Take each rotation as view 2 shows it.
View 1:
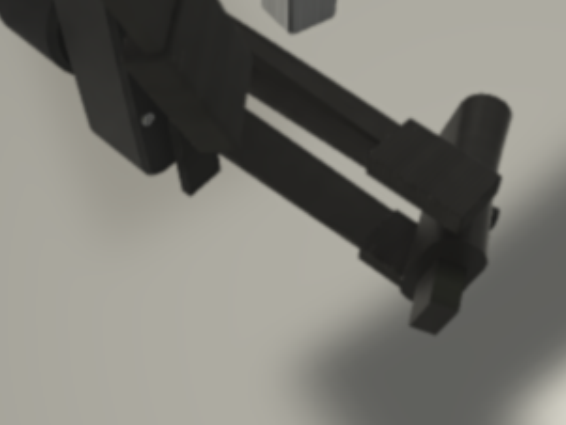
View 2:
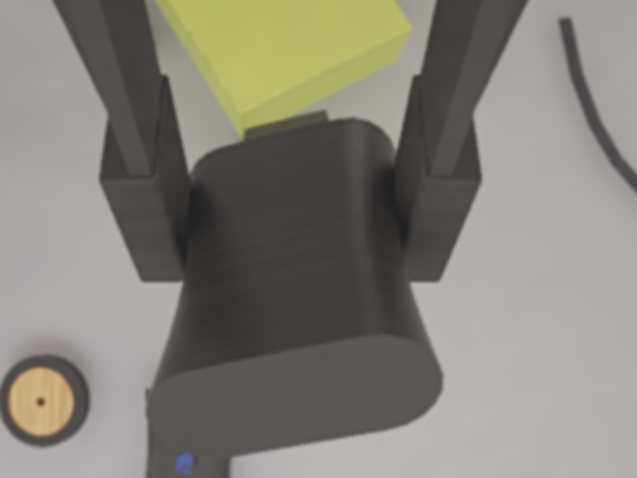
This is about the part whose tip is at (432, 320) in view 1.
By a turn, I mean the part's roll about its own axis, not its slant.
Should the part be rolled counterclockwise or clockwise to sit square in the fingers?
clockwise
